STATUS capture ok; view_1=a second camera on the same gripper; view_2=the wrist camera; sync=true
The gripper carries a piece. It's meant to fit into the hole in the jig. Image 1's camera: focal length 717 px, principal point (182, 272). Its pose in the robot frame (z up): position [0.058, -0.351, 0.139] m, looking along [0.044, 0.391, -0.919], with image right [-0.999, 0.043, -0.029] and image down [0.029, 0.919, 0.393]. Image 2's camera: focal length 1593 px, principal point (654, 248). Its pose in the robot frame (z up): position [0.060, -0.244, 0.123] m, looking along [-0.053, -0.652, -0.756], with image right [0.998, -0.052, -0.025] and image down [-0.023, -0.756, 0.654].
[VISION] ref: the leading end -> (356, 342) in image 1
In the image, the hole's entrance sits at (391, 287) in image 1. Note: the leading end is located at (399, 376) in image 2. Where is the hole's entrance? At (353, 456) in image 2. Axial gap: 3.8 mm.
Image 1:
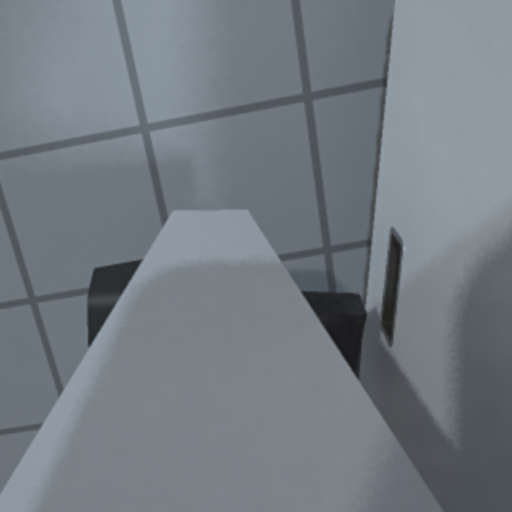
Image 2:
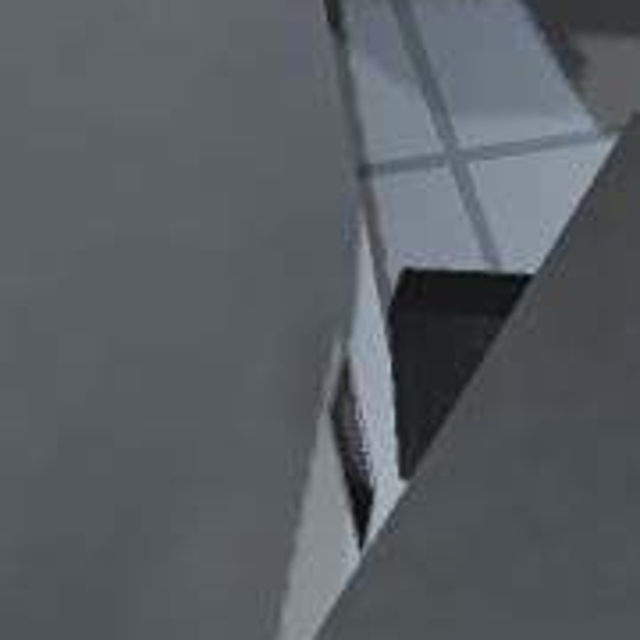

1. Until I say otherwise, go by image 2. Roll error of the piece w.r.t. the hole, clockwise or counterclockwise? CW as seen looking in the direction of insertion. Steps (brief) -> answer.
Across its leading end, its midline runs from (393, 286) to (404, 459)
Matched to the hole, that would run from (390, 297) to (406, 447)
So it's rolled about 9° clockwise
Answer: clockwise
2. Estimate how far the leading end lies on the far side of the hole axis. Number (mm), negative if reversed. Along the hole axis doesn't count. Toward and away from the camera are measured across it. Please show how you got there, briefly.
Image 2: leading end at (399, 376), hole at (353, 456)
Image 1: leading end at (356, 342), hole at (391, 287)
Let g be the gap along the axis, d the offset away from image 2's camera, and s the offset downward in image 2
s ≈ -4.6 mm
In image 2 it looks 2.4 mm out along the axis: 0.98 g + 0.22 d + 0.01 s = 2.4
In image 1 it looks 6.9 mm across the axis (down is positive): -0.95 d - 0.32 s = 6.9
Solving: g = 3.8 mm, d = -5.7 mm
Answer: -5.7
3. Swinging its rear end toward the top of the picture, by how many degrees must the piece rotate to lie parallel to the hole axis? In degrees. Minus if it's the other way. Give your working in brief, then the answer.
Leading end at (399, 376)
10 mm back along its center line: (576, 384)
If it were straight, that would be at (576, 376)
The difference has a component of 8.1 px toward the bottom of the picture
At about 17.9 px/mm, that's 8.1 / 17.9 = 0.5 mm
Its rear end leans asin(0.5 / 10) = 3° that way, so its leading end points toward the top of the picture
Answer: 3
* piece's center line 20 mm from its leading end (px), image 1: (195, 335)
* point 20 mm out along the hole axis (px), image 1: (226, 287)
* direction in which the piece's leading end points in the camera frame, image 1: [1.00, 0.04, 0.00]
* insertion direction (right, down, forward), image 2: [-1.00, 0.00, 0.03]
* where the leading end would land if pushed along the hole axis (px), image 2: (332, 375)
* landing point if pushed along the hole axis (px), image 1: (386, 342)
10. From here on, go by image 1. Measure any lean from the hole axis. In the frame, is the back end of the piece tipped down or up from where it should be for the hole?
up
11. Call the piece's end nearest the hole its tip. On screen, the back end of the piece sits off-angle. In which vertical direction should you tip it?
Down
